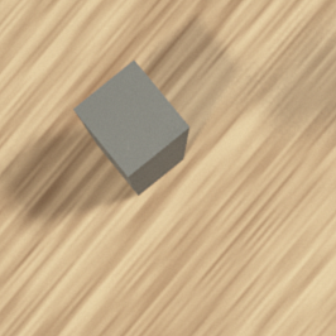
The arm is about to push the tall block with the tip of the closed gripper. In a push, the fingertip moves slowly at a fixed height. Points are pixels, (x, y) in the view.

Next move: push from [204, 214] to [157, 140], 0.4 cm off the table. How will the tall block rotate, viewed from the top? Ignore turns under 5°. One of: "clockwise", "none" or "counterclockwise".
counterclockwise
